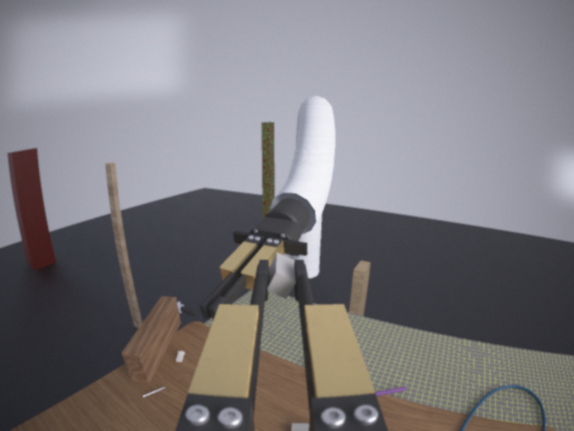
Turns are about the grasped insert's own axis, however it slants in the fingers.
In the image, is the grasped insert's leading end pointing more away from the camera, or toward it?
Away

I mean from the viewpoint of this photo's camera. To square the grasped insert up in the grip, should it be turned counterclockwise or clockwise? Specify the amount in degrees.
25.8° counterclockwise

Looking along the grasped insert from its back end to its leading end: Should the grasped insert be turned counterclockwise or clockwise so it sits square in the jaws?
Counterclockwise

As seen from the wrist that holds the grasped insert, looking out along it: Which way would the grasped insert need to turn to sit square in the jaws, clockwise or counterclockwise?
Counterclockwise
